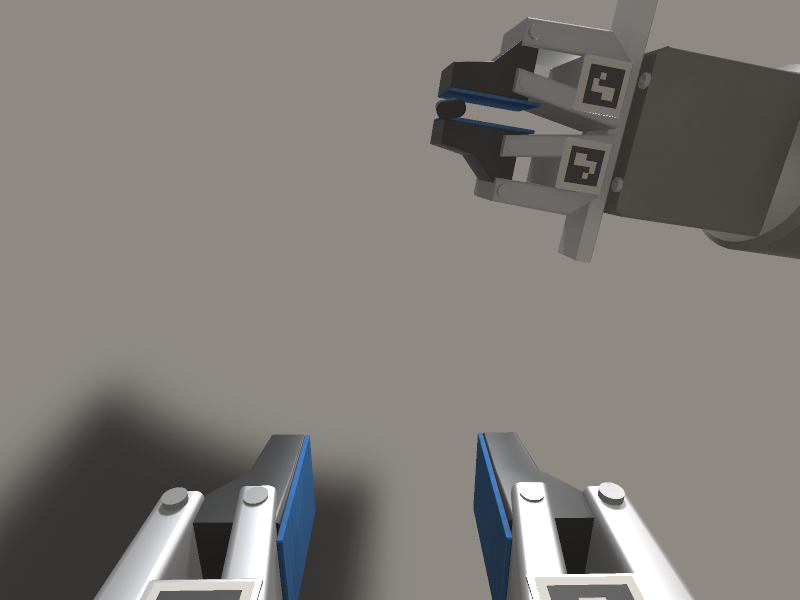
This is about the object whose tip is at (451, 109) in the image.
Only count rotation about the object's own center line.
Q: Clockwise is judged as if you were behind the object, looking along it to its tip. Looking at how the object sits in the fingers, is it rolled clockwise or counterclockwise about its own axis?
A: Clockwise
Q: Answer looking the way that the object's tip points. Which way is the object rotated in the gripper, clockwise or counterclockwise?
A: Clockwise
